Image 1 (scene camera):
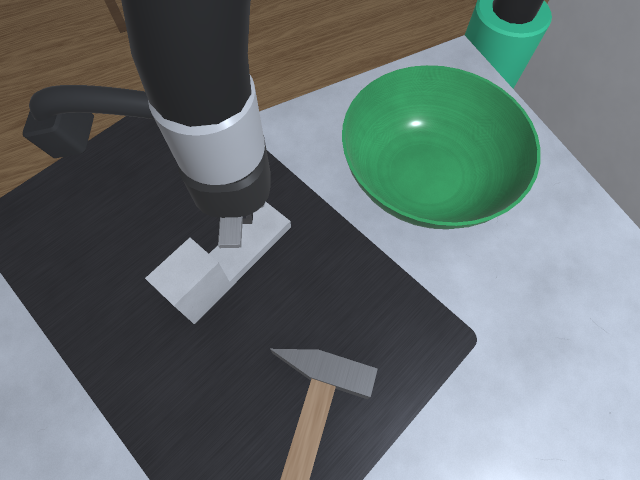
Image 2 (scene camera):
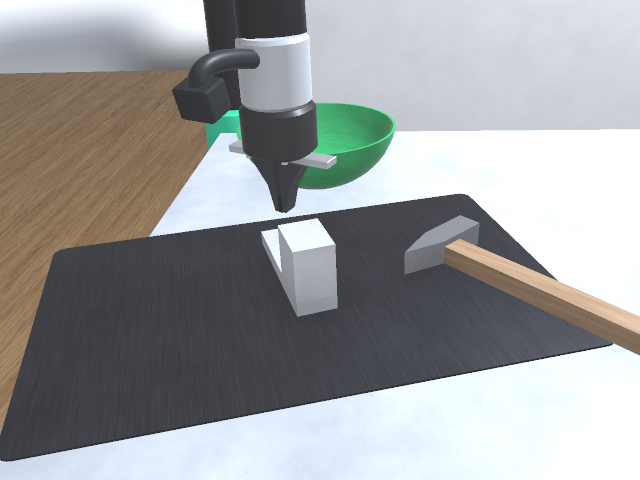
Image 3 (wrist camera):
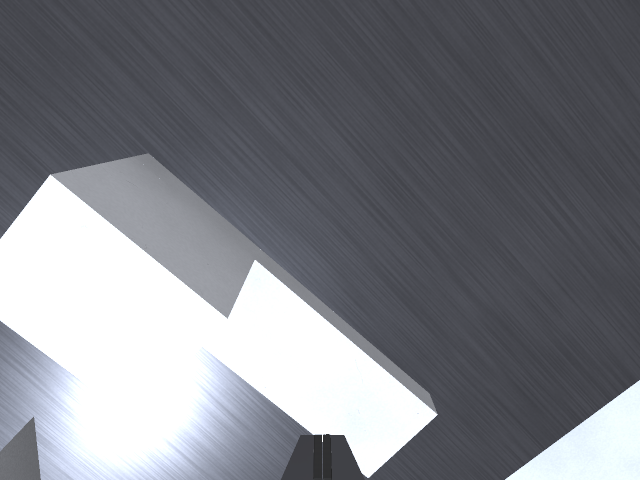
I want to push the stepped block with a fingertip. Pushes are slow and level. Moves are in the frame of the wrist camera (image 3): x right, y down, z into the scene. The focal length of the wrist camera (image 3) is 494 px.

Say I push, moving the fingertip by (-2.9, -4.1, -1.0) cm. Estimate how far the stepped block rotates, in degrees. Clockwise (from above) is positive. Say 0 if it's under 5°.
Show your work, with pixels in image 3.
The push goes from (322, 458) to (193, 296).
In image 3, it goes mostly up.
The center of mass is at (197, 297). Projected to the push's height, it's at (170, 337).
The push's line passes right of the center of mass.
Pushing up, right of the center of mass, turns it counterclockwise.
Answer: -11

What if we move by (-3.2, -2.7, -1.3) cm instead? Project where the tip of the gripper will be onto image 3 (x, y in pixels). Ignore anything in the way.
(179, 363)

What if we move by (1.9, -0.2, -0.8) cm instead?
(405, 464)
